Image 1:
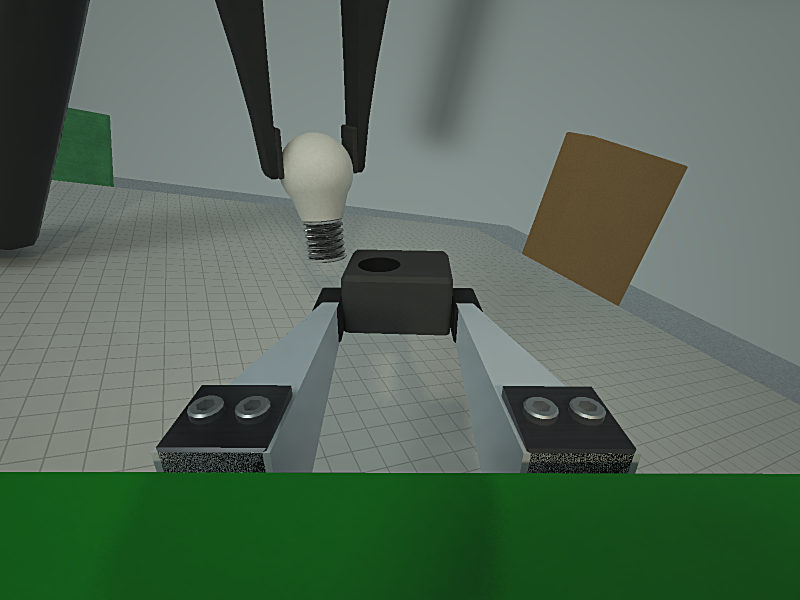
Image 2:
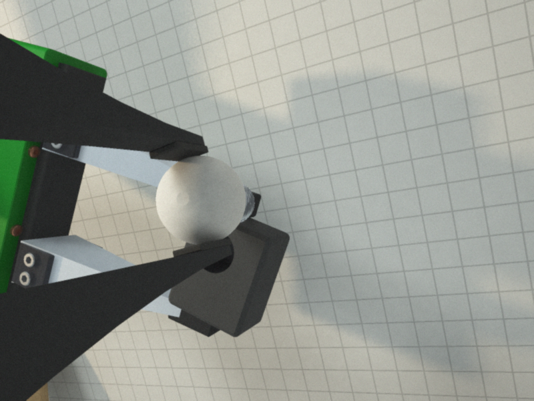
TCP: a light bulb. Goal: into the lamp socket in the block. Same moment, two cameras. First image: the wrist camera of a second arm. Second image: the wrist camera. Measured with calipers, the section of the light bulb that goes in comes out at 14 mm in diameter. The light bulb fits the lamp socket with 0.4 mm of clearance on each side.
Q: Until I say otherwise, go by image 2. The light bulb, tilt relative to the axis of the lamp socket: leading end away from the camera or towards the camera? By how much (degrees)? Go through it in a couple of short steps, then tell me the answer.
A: If it were straight, the light bulb would be seen about 25° from end-on
It's seen about 18° from end-on
Its rear end leans 25 - 18 = 7° towards the camera, so its leading end points away from the camera
Final answer: 7° away
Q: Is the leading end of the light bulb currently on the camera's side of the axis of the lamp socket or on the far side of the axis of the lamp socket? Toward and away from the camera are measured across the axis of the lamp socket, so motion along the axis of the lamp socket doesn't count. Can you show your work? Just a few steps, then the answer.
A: Image 2: leading end at (235, 202), lamp socket at (214, 251)
Image 1: leading end at (327, 258), lamp socket at (379, 264)
Let g be the gap along the axis, d the offset away from image 2's camera, and s the offset downward in image 2
s ≈ -15.4 mm
In image 2 it looks -10.1 mm out along the axis: 0.48 g + 0.87 d + 0.09 s = -10.1
In image 1 it looks 2.2 mm out along the axis: 0.94 g - 0.32 d + 0.13 s = 2.2
Solving: g = 0.9 mm, d = -10.5 mm
Final answer: Camera's side
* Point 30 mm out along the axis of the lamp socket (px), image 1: (377, 174)
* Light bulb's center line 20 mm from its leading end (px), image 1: (320, 200)
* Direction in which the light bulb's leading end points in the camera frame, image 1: [0.06, 0.94, 0.32]
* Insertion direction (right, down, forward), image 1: [-0.01, 0.91, 0.42]
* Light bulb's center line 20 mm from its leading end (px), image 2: (213, 201)
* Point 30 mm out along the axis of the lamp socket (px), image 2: (163, 263)
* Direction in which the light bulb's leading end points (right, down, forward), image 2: [0.25, 0.03, 0.97]
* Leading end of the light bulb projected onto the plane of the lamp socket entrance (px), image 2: (236, 202)
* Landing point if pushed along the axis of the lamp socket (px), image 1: (327, 261)
